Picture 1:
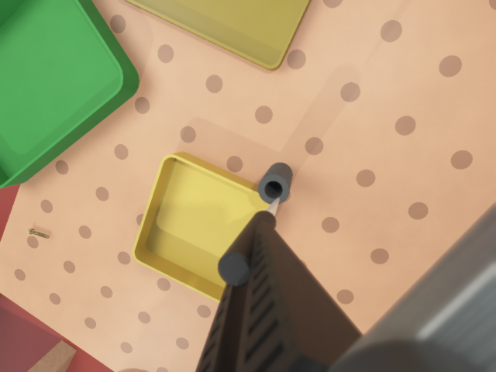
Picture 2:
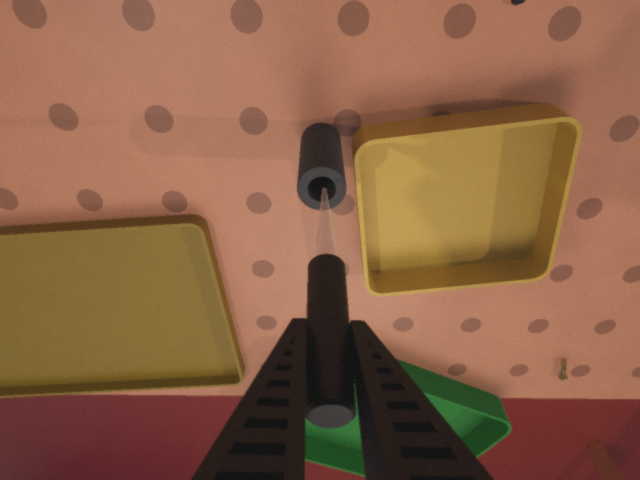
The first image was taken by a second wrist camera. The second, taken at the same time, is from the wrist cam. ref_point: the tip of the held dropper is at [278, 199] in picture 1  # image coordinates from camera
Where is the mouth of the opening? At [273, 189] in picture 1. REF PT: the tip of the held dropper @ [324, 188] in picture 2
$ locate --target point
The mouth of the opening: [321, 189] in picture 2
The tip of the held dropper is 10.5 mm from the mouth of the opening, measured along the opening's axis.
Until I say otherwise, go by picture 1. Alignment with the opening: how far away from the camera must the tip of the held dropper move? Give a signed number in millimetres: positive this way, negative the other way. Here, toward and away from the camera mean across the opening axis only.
-2.0
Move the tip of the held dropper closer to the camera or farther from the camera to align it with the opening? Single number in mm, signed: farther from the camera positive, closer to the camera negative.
-2.0
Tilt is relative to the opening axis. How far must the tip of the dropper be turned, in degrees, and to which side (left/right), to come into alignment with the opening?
4 degrees, left
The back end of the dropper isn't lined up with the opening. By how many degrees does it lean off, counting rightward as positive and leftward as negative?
-4°
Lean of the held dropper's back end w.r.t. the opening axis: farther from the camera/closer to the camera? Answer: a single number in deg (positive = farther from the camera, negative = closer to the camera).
-1
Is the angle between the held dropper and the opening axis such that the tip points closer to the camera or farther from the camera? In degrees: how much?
Farther, 1 degree
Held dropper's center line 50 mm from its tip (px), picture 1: [264, 221]
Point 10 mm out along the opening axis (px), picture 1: [271, 193]
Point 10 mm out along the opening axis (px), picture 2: [322, 200]
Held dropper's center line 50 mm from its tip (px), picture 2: [326, 266]
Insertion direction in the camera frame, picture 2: [-0.01, -0.57, 0.82]
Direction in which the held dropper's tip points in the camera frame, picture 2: [-0.01, -0.62, 0.79]
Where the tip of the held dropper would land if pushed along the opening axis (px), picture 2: [323, 178]
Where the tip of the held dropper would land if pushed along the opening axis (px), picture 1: [279, 195]
